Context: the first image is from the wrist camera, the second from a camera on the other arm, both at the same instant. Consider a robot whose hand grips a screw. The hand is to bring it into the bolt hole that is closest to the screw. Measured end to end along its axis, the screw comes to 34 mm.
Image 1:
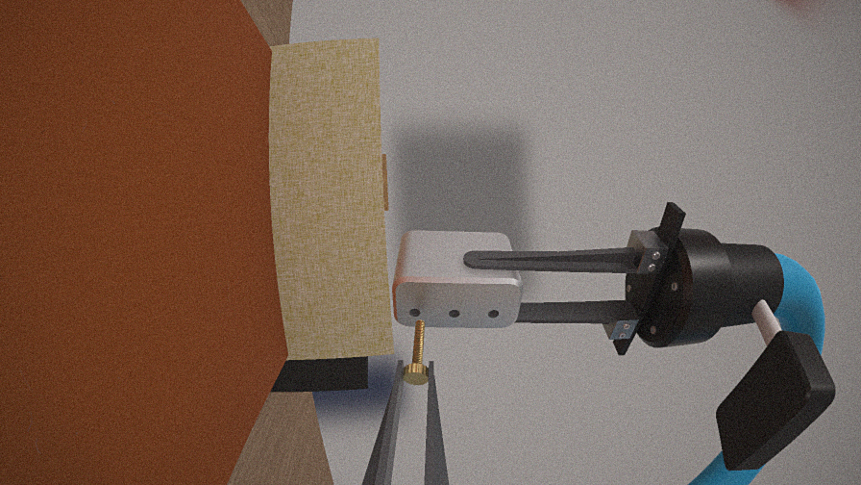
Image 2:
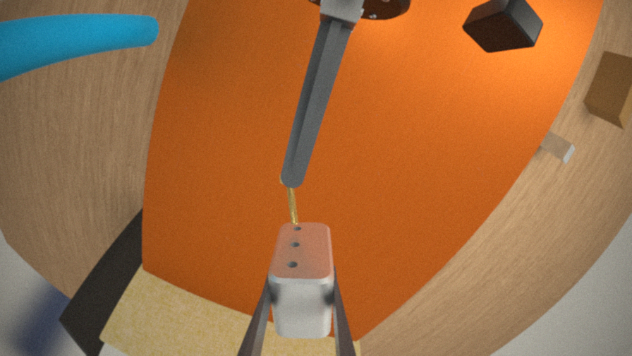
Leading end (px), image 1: [420, 322]
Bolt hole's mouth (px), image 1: [414, 312]
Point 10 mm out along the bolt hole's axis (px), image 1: [413, 326]
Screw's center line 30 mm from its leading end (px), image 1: [416, 371]
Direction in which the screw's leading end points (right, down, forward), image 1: [0.03, -0.60, 0.80]
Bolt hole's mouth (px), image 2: [297, 228]
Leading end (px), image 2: [294, 223]
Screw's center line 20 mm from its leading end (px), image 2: [291, 195]
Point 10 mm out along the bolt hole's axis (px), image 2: [297, 215]
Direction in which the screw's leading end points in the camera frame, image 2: [0.08, 0.96, 0.27]
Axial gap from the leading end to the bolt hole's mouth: 5.9 mm
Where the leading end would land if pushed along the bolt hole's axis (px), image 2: [294, 230]
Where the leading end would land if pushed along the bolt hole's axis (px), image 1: [420, 314]
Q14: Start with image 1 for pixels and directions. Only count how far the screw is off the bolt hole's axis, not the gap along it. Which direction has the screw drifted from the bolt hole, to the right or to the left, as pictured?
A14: It has drifted to the right.
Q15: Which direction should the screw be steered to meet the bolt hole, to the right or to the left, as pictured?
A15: It should be steered to the left.
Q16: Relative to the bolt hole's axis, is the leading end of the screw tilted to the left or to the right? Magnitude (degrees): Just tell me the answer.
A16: Right, 1°
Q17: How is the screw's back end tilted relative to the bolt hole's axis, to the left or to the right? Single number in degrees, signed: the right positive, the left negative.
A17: -1
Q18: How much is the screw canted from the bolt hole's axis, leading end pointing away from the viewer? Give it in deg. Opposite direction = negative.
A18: -6
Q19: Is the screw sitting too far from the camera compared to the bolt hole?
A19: Yes
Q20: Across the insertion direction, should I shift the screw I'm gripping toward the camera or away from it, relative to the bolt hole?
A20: I should shift it toward the camera.
